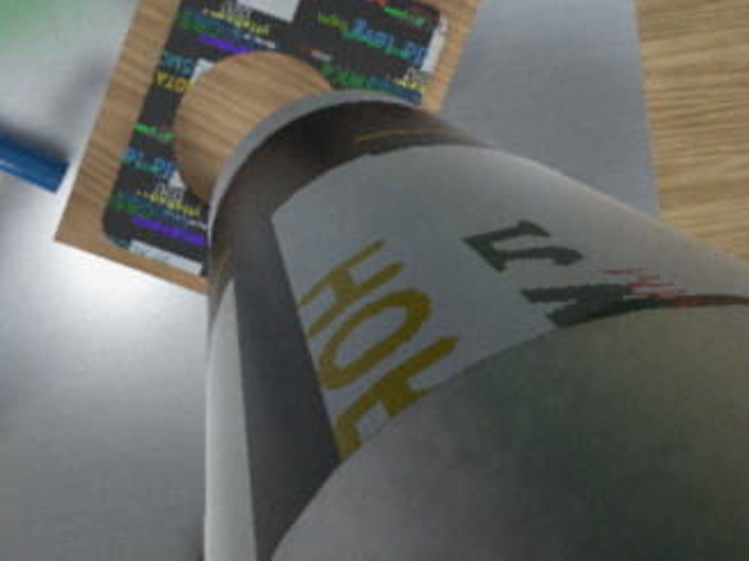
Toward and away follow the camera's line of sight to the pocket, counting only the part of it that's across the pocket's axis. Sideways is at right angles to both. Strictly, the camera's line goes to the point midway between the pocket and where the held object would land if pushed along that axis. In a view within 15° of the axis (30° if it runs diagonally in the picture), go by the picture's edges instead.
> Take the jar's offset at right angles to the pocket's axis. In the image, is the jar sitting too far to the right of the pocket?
Yes
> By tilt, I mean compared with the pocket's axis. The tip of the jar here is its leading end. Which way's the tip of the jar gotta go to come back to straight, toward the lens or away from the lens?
Toward
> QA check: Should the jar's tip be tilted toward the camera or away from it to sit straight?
The tip should be tilted 2.0° toward the camera.
